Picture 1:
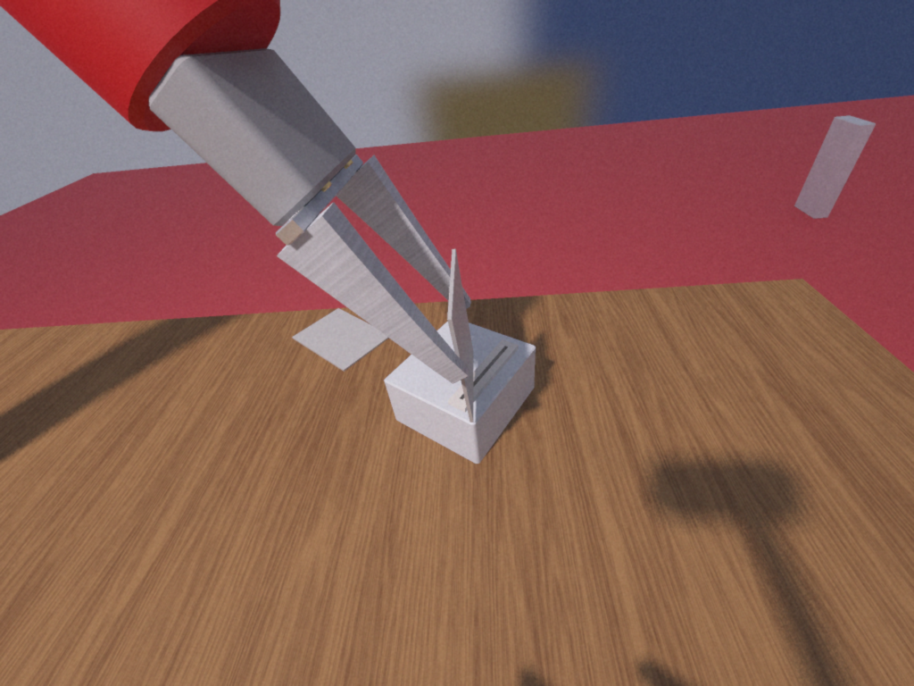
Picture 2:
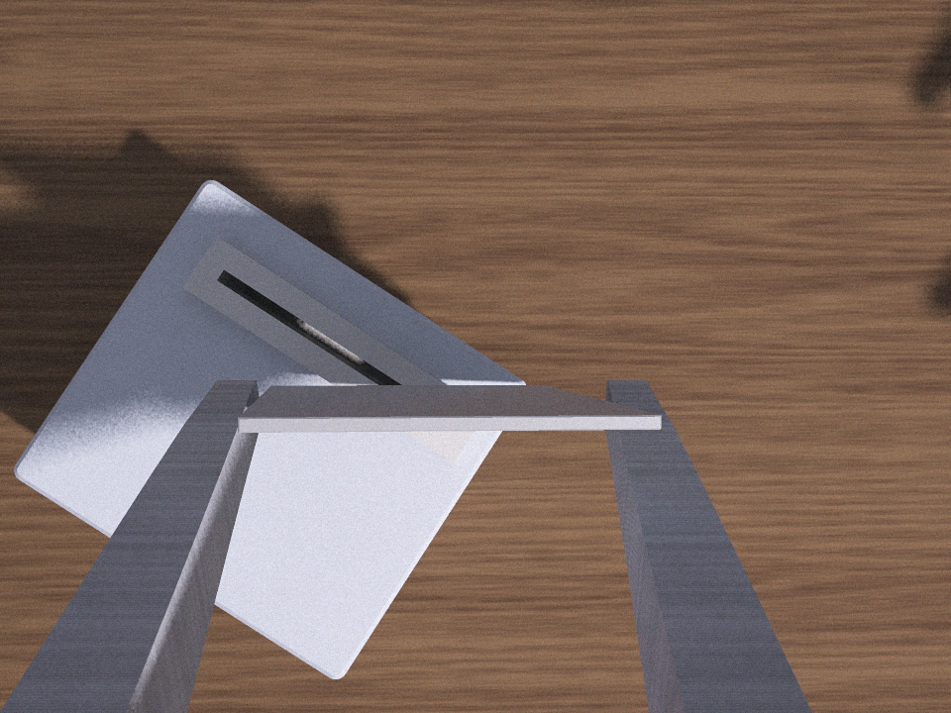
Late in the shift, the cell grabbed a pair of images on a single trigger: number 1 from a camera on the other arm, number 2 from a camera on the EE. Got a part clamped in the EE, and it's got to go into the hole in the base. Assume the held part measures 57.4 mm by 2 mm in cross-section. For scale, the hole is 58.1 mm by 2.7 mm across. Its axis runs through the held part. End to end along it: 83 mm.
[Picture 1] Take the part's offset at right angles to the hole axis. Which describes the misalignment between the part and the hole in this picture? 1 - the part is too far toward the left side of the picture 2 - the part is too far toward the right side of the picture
1
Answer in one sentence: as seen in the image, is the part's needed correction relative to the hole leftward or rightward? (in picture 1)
Its needed correction is rightward.
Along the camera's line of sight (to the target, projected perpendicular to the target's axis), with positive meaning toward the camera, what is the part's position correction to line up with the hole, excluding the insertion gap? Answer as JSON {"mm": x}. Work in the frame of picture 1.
{"mm": -15}
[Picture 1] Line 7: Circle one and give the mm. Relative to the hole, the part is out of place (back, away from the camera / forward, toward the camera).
Forward, toward the camera, 15 mm
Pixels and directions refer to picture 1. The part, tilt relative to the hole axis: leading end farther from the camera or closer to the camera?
farther
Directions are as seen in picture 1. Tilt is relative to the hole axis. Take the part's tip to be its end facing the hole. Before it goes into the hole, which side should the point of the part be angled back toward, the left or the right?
It should be angled back toward the left.
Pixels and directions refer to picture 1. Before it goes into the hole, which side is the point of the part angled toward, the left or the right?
It's angled toward the right.
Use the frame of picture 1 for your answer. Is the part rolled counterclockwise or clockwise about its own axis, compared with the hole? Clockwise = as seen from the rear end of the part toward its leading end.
counterclockwise
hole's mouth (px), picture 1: (485, 371)
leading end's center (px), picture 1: (471, 384)
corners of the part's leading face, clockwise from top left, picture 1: (470, 352), (473, 352), (473, 421), (470, 422)
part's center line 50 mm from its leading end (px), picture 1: (461, 328)
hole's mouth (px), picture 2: (335, 349)
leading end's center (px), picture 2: (410, 390)
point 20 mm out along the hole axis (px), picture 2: (327, 347)
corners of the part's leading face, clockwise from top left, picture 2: (273, 385), (542, 385), (542, 394), (273, 395)
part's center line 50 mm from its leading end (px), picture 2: (432, 406)
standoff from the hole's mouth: 4 mm
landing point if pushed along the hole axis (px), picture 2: (410, 389)
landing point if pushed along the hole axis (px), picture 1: (472, 388)
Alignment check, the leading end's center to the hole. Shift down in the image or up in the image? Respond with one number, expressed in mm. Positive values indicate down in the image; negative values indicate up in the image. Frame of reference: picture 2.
-9
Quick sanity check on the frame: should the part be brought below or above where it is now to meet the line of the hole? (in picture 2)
Above
